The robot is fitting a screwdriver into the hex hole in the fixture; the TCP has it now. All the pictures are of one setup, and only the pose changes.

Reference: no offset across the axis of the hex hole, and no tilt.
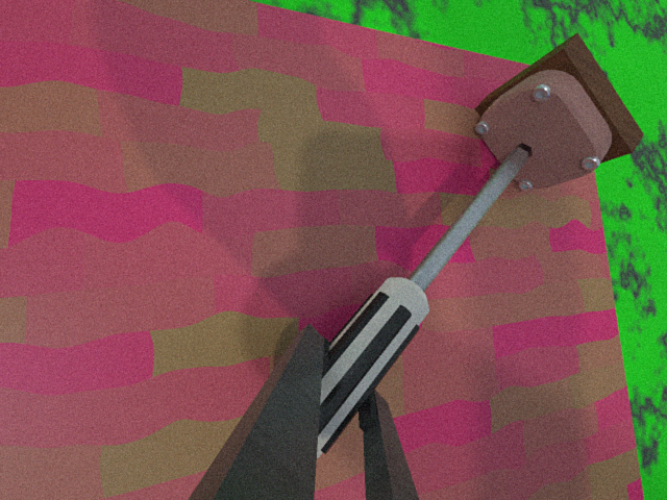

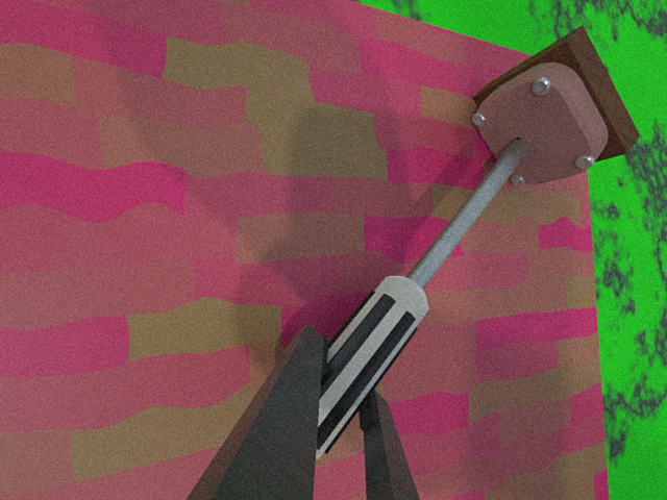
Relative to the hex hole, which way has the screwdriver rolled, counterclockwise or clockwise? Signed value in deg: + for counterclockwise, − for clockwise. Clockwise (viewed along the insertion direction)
-16.3
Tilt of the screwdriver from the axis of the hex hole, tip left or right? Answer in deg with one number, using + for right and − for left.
-2.6
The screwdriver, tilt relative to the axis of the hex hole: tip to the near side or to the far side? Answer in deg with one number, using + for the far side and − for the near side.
-1.4
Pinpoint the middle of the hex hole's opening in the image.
(518, 145)
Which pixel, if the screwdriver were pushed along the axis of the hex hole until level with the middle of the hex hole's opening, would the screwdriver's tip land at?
(522, 144)
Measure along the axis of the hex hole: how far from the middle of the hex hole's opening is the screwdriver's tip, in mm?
0.5 mm

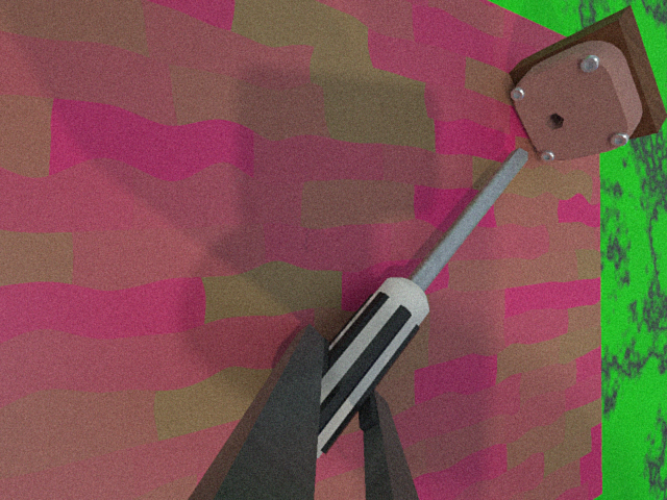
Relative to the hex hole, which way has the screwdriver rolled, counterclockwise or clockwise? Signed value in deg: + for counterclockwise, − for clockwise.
9.8
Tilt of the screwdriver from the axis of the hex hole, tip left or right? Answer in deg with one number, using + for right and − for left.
0.0
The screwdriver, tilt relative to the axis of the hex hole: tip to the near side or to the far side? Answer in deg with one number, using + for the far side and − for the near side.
0.0
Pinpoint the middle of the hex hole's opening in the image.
(554, 121)
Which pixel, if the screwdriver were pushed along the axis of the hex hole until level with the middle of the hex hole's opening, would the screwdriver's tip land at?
(544, 124)
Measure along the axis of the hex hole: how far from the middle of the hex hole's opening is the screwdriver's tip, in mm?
22.8 mm

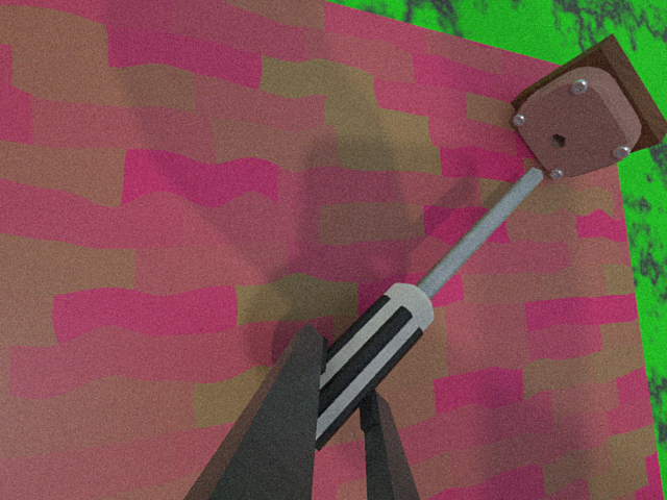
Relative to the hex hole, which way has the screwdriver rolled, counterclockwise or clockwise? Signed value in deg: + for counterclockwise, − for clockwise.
12.5
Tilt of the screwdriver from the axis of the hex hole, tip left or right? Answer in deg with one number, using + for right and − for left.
3.4
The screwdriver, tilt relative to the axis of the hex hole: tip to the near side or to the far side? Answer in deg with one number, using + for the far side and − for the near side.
1.6
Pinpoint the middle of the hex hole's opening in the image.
(556, 141)
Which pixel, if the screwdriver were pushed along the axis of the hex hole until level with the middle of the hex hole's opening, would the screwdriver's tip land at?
(564, 138)
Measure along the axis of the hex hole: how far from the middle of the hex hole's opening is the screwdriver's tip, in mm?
27.8 mm

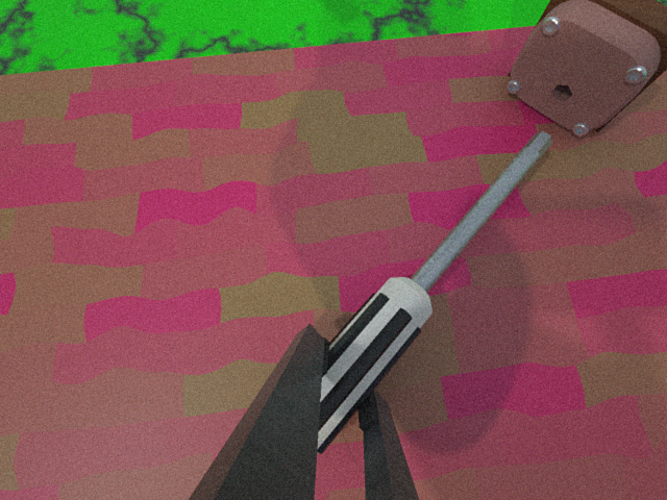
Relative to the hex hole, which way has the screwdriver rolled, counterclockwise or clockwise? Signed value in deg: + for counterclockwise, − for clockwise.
-23.5
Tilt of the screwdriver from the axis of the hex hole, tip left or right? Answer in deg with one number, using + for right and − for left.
0.0
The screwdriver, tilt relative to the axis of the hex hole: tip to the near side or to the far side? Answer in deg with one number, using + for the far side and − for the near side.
0.0
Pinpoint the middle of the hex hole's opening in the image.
(561, 93)
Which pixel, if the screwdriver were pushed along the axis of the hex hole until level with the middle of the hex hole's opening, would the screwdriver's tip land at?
(574, 102)
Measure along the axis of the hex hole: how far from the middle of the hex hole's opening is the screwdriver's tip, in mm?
22.9 mm
